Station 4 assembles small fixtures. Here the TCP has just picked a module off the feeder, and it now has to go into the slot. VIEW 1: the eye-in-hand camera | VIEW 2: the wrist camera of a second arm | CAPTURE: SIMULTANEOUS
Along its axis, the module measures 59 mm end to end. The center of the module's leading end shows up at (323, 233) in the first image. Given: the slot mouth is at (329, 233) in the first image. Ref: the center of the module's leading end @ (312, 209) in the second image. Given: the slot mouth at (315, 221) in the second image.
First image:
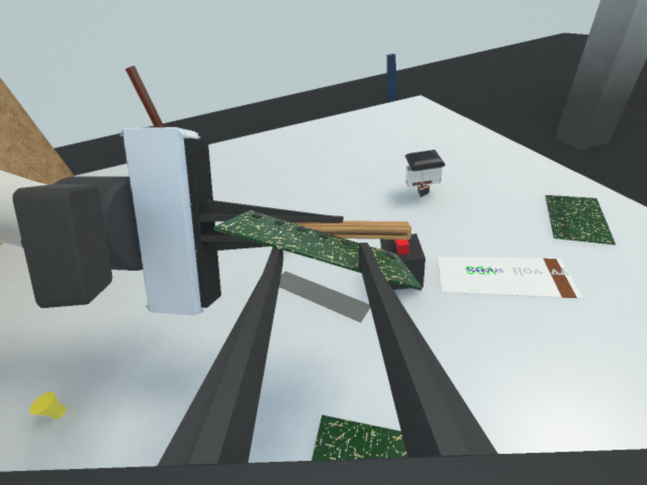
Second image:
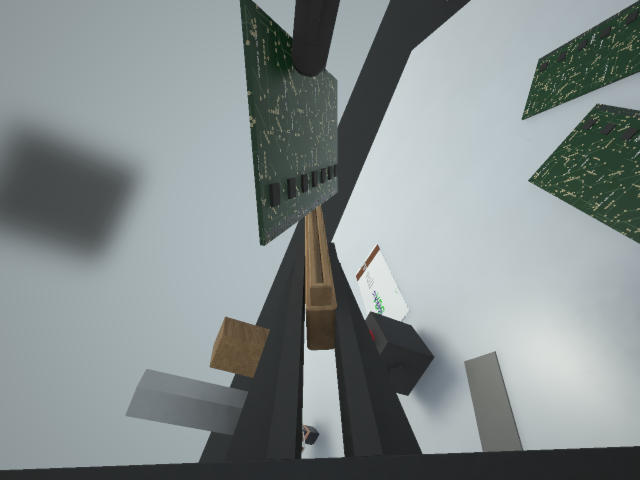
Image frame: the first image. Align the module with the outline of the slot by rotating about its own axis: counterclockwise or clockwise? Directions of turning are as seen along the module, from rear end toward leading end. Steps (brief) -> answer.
Across its leading end, its midline runs from (253, 212) to (392, 254)
Matched to the slot, that would run from (251, 234) to (397, 232)
So it's rolled about 18° clockwise
Final answer: counterclockwise
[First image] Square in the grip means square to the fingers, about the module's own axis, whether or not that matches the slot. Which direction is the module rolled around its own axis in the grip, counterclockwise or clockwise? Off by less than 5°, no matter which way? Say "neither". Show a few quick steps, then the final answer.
Across its leading end, its midline runs from (253, 212) to (392, 254)
Square in the fingers, that would run from (251, 234) to (397, 232)
So it's rolled about 18° clockwise
Final answer: clockwise
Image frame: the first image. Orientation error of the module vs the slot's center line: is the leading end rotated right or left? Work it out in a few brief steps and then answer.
Leading end at (323, 233)
50 mm back along its center line: (320, 253)
If it were straight, that would be at (306, 253)
The difference has a component of 13.1 px right
At about 2.01 px/mm, that's 13.1 / 2.01 = 6.5 mm
Its rear end leans asin(6.5 / 50) = 7° that way, so its leading end points left
Final answer: left
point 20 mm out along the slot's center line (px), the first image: (324, 240)
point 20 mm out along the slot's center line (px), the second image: (314, 177)
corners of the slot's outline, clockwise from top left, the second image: (311, 192), (314, 192), (323, 277), (317, 278)
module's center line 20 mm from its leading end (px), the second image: (311, 162)
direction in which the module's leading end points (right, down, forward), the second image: [0.02, 0.95, 0.30]
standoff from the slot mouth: 6.4 mm
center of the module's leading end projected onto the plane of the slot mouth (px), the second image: (312, 223)
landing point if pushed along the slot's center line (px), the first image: (325, 231)
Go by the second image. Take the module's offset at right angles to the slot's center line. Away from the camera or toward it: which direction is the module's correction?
Away from the camera.
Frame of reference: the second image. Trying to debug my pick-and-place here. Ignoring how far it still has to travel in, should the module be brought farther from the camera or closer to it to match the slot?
Farther
